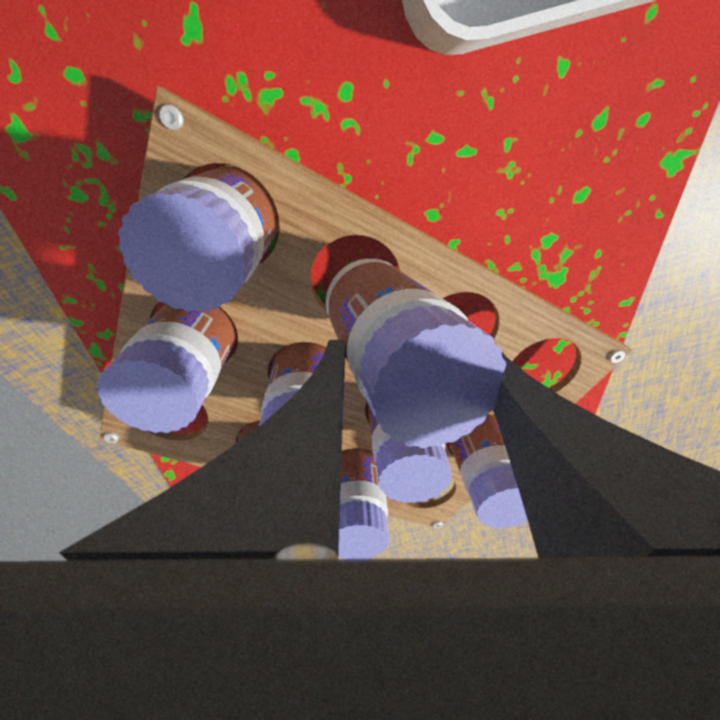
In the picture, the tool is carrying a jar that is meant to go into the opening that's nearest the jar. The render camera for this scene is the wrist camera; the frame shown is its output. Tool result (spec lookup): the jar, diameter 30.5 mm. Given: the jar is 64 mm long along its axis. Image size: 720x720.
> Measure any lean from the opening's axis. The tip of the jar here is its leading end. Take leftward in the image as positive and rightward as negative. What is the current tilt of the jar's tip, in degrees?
10°

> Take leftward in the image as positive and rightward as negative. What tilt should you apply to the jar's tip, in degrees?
-10°

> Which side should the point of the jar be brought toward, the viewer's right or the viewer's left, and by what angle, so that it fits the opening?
The viewer's right, 10°

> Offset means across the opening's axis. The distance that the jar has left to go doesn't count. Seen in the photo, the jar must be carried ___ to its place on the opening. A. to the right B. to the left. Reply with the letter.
B

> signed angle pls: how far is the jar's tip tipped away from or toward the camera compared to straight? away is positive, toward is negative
+6°

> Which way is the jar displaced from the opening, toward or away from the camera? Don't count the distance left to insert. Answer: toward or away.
away

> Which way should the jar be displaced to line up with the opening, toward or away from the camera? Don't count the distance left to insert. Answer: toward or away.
toward

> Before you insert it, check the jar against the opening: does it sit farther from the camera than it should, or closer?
Farther
